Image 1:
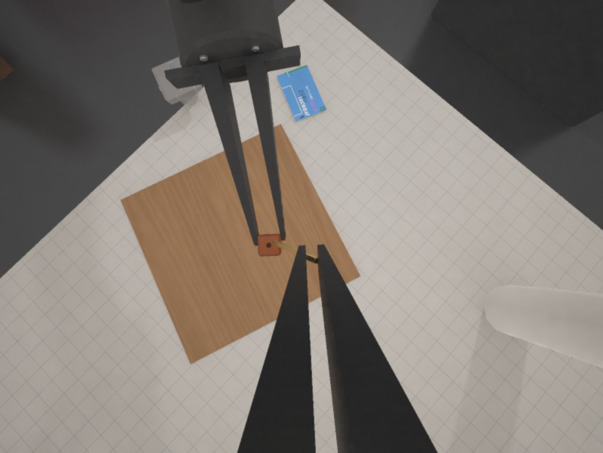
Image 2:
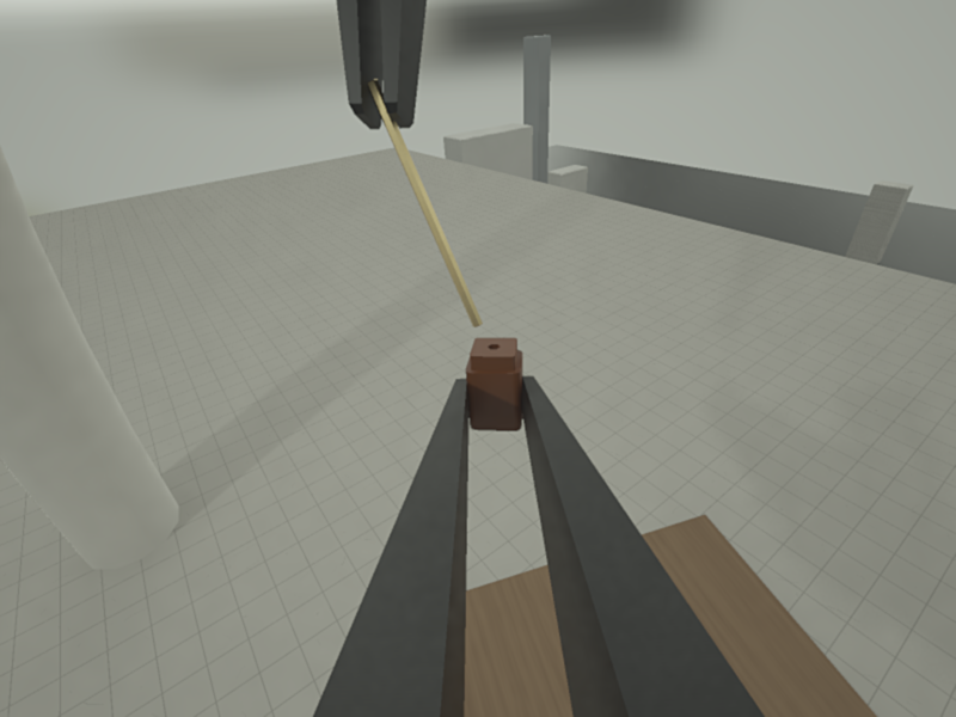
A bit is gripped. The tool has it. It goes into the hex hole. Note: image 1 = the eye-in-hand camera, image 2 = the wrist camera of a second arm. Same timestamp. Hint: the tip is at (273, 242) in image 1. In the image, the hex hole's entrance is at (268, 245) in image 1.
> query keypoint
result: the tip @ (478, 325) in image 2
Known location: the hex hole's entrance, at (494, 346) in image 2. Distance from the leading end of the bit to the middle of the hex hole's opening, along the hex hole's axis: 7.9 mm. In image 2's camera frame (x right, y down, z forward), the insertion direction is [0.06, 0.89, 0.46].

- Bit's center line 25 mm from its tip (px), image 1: (286, 247)
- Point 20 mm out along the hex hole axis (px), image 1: (265, 246)
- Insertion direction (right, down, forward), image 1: [-0.02, 0.02, 1.00]
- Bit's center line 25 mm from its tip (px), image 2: (442, 242)
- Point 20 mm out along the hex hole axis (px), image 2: (490, 282)
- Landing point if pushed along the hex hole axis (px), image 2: (479, 350)
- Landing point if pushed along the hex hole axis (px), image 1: (274, 241)
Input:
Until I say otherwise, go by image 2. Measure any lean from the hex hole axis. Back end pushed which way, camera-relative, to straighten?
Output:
Toward the camera.
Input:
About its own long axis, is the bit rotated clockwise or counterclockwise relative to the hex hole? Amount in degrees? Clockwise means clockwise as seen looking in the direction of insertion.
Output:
Can't tell exactly from this view: probably between 14 degrees clockwise and 38 degrees counterclockwise. I'd look again from closer, or from another side.
